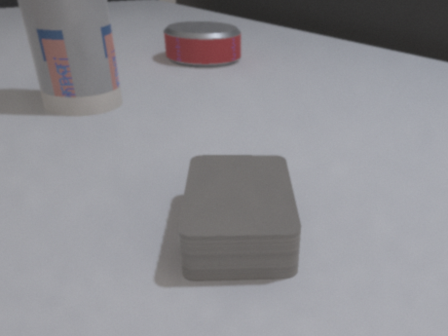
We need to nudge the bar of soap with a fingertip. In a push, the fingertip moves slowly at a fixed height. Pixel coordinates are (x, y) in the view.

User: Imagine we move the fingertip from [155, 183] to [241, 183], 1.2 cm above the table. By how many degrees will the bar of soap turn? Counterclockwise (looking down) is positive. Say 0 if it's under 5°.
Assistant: -34
